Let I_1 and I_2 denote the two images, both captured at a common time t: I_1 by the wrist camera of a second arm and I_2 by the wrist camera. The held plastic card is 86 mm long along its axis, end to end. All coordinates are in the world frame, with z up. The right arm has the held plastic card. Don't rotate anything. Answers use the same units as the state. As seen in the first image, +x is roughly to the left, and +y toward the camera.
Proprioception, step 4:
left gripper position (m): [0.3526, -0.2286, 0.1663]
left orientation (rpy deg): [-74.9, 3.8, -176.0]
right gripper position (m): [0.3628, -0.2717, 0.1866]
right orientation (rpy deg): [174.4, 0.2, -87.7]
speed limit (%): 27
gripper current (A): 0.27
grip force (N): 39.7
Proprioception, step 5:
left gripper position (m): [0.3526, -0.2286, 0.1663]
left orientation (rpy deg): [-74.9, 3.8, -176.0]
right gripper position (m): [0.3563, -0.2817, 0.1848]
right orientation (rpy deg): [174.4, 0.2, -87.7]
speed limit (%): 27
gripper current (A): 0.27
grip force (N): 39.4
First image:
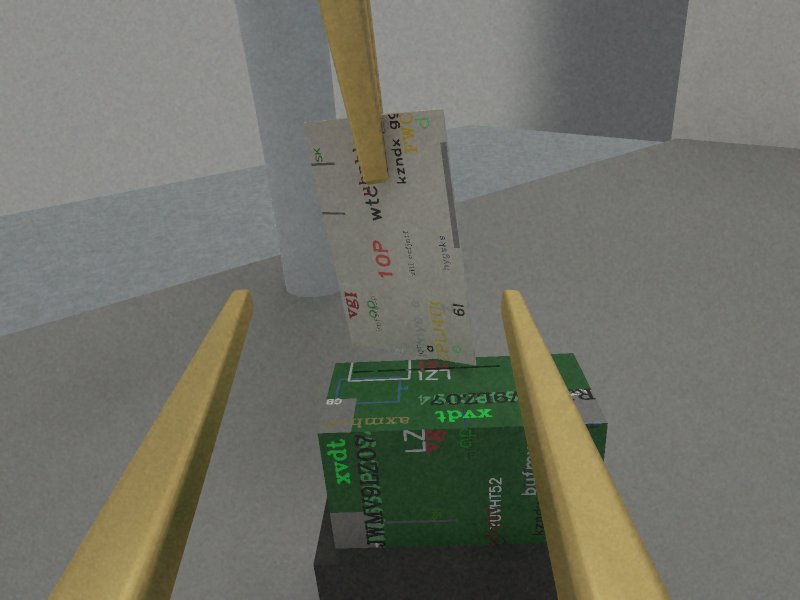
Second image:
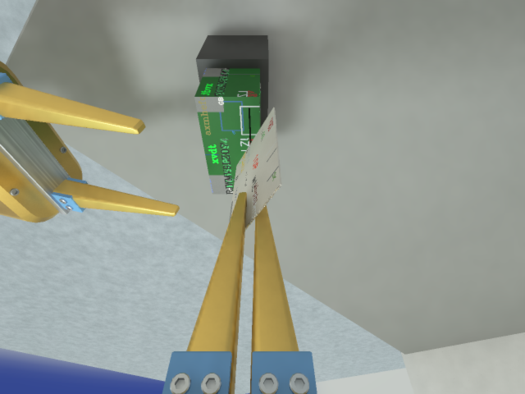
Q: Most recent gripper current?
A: 0.27 A
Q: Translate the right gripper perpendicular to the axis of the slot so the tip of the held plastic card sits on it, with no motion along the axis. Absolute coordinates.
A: [0.3505, -0.2789, 0.1848]
